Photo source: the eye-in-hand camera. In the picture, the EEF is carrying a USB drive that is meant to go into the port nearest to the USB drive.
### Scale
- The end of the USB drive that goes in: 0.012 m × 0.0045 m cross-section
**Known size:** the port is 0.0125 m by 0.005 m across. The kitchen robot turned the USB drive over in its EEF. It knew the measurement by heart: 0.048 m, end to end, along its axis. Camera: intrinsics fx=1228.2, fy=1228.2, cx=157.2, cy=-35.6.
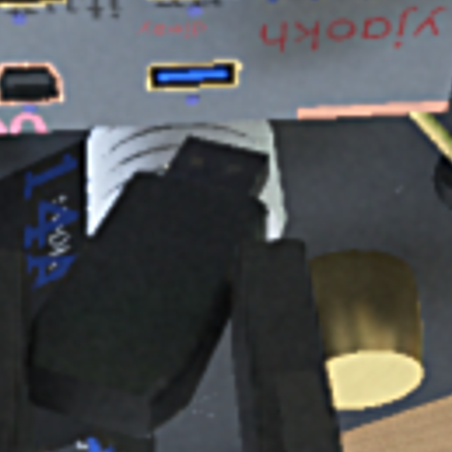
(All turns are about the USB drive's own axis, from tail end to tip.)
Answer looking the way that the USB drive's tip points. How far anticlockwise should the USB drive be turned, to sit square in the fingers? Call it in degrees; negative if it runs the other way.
2
